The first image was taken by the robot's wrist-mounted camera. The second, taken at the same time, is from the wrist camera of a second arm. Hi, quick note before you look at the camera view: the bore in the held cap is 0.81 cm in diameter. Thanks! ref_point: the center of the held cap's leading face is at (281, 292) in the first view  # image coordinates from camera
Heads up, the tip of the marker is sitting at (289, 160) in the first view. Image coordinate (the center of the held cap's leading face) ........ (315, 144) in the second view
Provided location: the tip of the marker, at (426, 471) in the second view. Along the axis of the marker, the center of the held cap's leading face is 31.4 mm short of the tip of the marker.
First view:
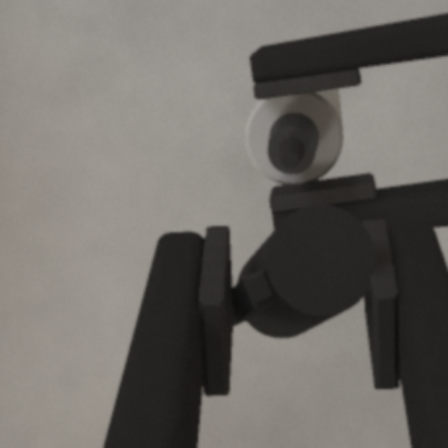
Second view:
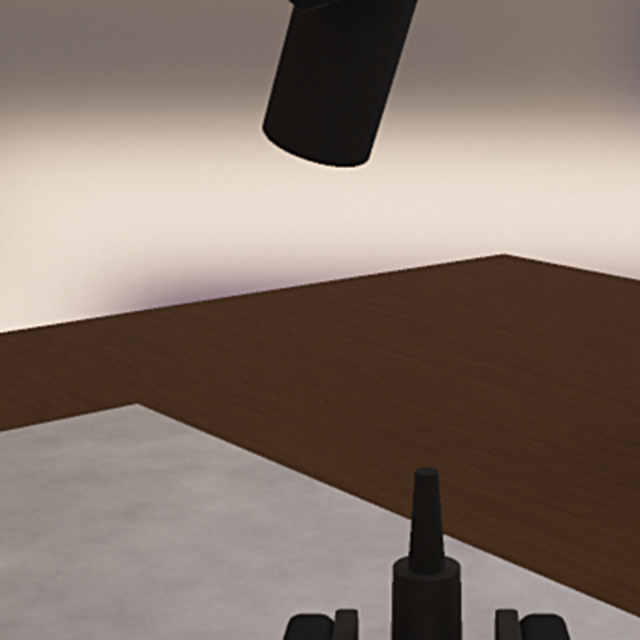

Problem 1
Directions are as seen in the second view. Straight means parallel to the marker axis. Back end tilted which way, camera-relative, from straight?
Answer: Toward the camera.
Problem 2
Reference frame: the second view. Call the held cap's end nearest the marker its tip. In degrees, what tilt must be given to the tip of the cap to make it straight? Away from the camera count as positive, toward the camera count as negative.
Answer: -13°
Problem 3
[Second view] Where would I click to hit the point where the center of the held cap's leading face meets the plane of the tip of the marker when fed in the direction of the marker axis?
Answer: (322, 465)
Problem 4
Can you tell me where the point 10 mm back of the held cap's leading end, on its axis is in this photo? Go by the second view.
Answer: (344, 41)
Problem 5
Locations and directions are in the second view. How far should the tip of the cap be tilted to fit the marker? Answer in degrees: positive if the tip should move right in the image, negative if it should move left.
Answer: +17°
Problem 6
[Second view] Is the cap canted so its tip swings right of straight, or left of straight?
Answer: Left
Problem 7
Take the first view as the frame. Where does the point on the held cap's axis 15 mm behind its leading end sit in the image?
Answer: (300, 276)
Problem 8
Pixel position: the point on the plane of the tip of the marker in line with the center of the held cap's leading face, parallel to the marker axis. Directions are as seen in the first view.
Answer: (288, 237)
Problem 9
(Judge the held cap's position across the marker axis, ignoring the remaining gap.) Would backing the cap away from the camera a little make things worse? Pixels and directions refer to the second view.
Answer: Yes
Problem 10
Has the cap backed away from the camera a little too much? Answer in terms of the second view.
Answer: Yes
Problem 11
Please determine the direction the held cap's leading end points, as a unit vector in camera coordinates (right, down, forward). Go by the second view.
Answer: [-0.30, 0.83, 0.47]
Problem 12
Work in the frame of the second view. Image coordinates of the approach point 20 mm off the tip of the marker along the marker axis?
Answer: (426, 269)
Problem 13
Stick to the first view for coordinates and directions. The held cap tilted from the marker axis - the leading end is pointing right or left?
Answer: left
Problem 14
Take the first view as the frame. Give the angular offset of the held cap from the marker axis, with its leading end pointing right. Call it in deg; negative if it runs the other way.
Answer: -9
